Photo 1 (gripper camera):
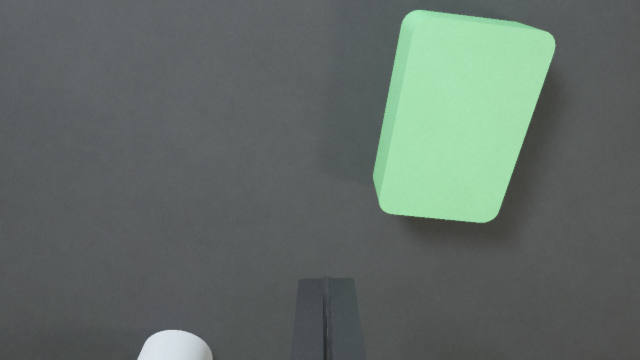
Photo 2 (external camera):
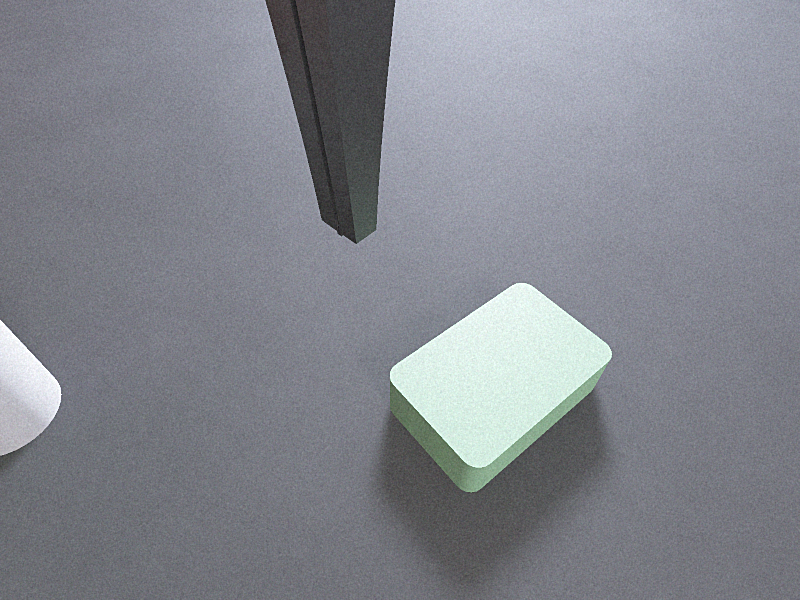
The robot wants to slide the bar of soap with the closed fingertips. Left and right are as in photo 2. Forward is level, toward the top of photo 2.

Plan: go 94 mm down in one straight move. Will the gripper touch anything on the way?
Yes.
